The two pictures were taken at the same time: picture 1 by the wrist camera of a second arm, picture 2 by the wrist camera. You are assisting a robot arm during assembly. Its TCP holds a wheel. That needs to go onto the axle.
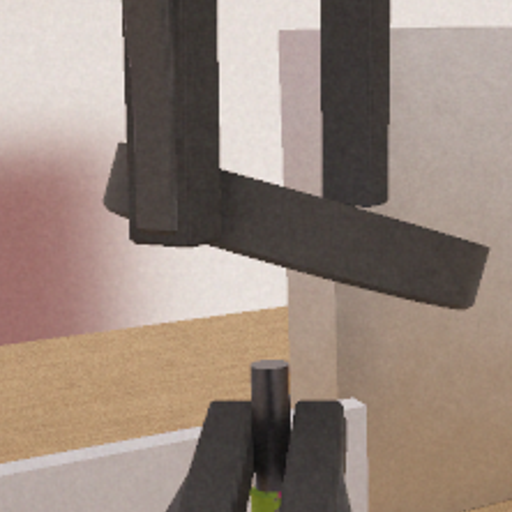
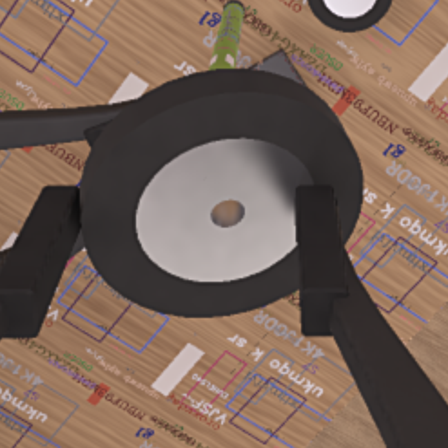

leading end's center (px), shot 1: (289,258)
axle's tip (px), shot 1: (269,364)
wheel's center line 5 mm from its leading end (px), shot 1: (298,225)
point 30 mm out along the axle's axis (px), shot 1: (261,156)
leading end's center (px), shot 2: (219,184)
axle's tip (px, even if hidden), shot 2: (205,146)
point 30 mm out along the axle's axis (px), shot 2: (192,210)
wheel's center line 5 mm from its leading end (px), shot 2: (223,199)
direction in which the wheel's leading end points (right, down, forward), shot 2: [-0.23, -0.50, 0.83]
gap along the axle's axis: 15.1 mm
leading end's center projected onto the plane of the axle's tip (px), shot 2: (223,153)
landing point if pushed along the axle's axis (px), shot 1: (293,359)
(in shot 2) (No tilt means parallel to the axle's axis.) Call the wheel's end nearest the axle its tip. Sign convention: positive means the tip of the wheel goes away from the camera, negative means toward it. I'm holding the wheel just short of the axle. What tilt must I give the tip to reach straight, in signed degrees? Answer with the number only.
10
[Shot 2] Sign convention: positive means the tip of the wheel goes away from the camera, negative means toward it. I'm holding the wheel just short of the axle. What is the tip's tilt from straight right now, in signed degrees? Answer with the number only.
-10
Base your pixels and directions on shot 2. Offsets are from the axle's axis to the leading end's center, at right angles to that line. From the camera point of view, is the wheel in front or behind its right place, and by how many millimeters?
Behind, 1.0 mm
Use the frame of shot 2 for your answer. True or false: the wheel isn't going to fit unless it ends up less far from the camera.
True
